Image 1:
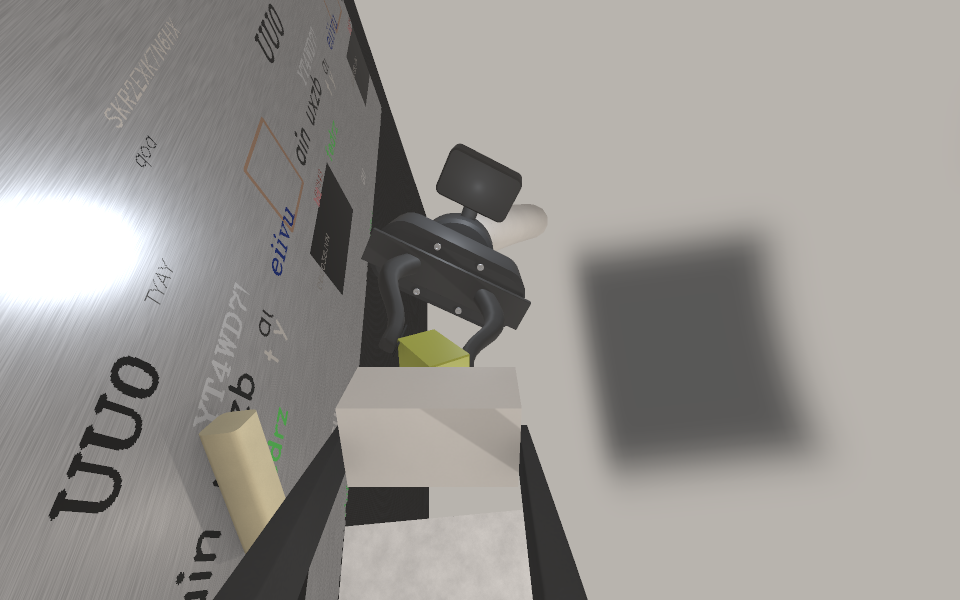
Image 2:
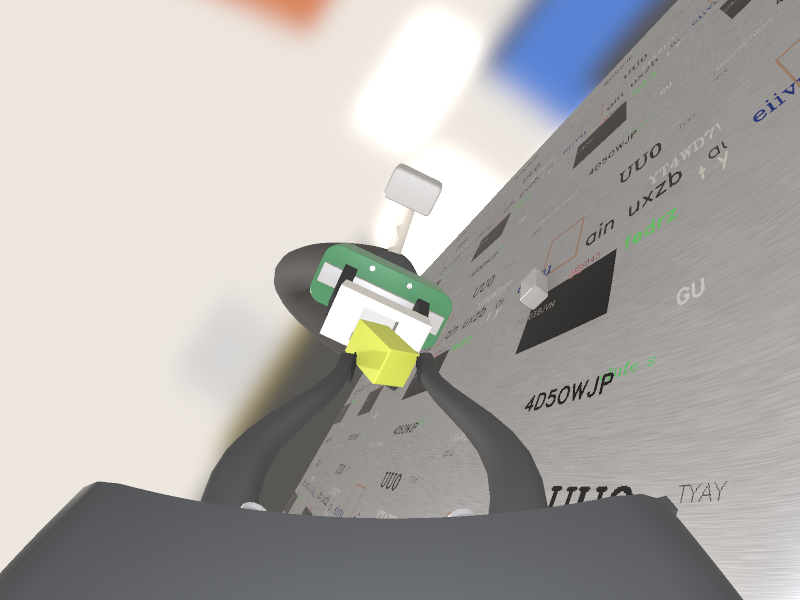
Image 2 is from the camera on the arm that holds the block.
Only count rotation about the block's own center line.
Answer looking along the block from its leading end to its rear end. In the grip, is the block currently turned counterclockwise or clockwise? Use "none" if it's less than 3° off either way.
Counterclockwise
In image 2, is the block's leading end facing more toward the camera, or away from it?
Away
